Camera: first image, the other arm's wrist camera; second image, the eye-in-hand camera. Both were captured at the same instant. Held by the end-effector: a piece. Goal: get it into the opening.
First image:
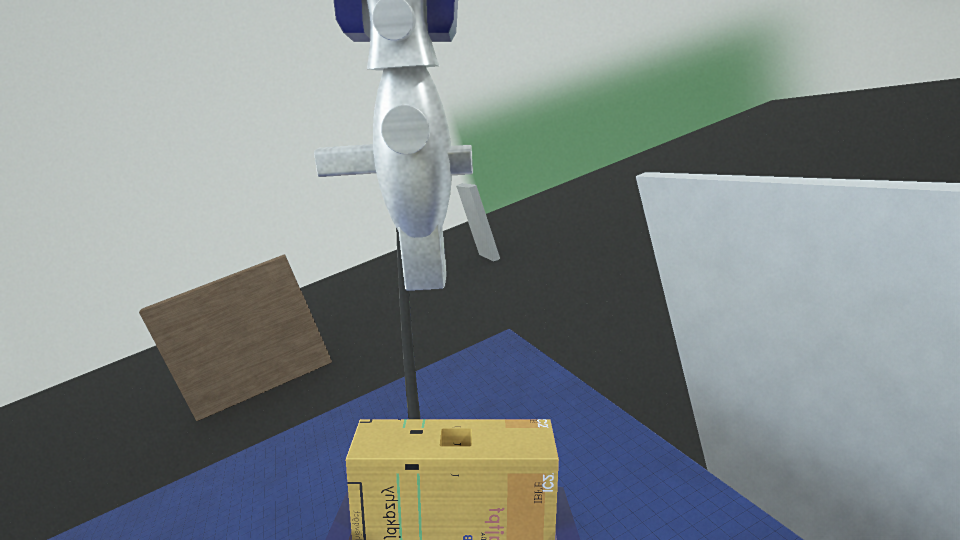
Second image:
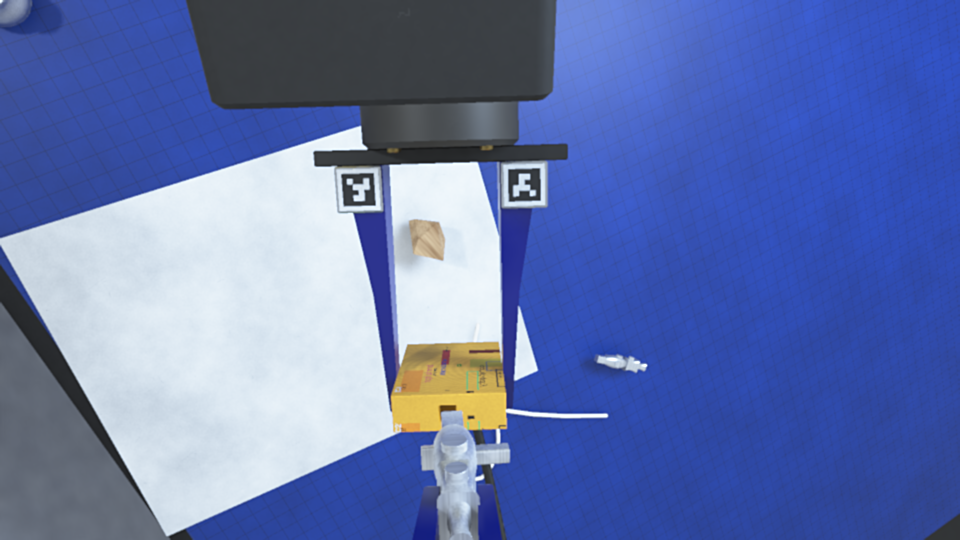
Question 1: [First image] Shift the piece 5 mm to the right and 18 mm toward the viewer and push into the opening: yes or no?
No. That move goes the wrong way. Tilt the piece's tail end 4° to the right, pivoting on its tip. Shift the piece 5 mm to the right and 18 mm away from the viewer. Then push it straight in.
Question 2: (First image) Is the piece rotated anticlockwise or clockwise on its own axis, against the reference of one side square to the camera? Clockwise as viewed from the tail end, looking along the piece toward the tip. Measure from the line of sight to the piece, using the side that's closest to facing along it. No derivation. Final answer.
clockwise
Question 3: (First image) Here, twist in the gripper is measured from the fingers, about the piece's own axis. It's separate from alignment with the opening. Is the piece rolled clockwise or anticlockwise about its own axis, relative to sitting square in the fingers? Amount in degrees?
0°
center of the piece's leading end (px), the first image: [426, 283]
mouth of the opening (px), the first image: [456, 437]
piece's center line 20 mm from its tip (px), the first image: [414, 159]
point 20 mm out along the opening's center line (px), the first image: [454, 351]
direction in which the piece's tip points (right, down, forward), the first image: [0.07, 0.95, 0.30]
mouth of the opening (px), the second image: [447, 413]
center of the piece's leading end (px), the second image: [451, 420]
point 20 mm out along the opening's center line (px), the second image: [445, 440]
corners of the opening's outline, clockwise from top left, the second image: [438, 405], [456, 404], [457, 421], [439, 421]
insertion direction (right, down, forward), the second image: [-0.01, -0.22, 0.97]
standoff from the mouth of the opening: 41 mm
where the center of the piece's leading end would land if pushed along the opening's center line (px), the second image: [455, 368]
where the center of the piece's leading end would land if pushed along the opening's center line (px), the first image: [432, 493]
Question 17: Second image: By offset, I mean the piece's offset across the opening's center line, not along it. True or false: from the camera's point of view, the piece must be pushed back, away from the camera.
True
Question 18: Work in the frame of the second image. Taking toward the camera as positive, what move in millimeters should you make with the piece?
-18 mm
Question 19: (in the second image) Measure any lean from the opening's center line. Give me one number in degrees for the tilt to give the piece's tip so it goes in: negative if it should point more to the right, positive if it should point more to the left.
-4°
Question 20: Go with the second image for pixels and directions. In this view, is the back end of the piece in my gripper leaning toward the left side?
No
